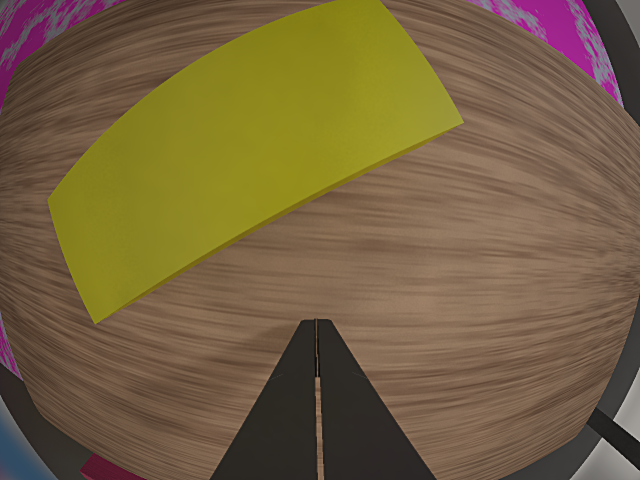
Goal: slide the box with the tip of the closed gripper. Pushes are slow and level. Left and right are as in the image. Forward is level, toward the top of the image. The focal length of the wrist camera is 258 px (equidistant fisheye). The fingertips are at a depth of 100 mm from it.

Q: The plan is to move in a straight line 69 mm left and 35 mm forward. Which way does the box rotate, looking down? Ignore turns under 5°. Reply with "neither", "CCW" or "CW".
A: CW
